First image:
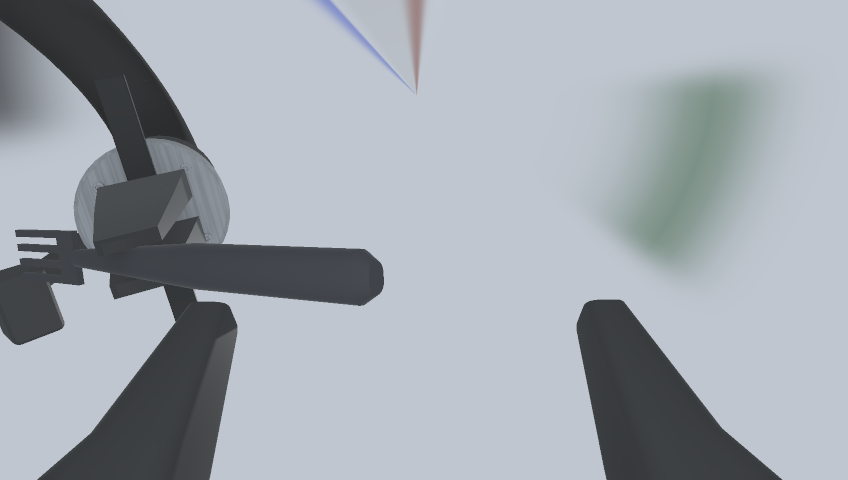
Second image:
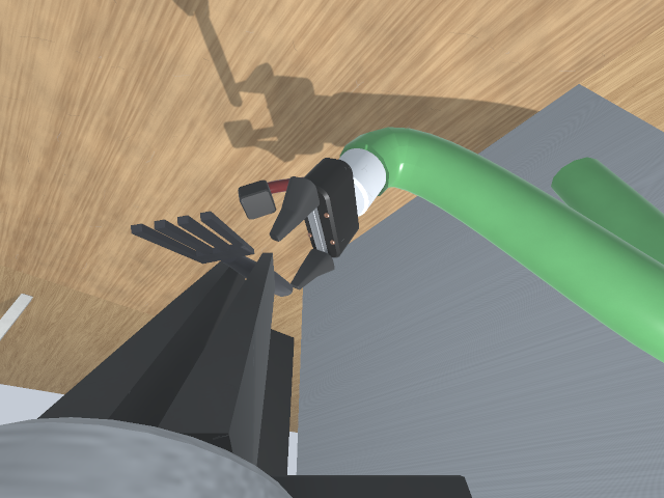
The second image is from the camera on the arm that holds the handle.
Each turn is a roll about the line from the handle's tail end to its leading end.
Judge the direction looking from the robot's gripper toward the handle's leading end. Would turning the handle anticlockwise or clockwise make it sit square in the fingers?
Clockwise
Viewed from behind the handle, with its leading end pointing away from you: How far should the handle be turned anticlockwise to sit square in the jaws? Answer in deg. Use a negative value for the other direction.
-11.5
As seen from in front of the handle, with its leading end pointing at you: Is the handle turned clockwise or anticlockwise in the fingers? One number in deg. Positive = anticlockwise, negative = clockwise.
-11.5
